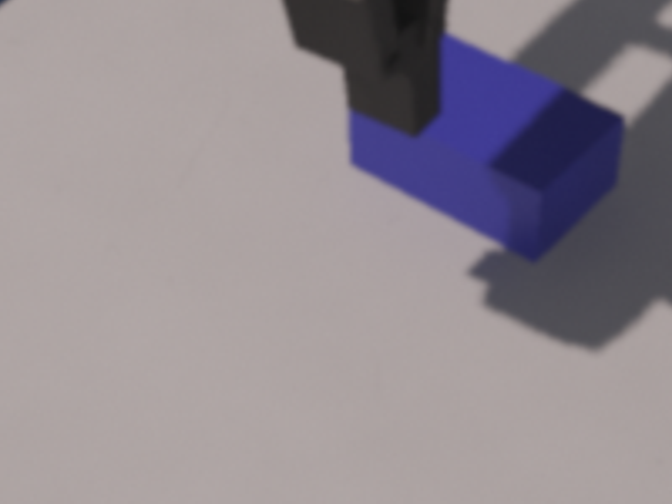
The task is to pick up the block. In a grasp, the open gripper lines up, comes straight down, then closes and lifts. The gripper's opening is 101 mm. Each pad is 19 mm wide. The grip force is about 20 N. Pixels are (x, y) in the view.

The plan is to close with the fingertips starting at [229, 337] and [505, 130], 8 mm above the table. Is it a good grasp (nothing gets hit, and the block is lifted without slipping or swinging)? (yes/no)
no
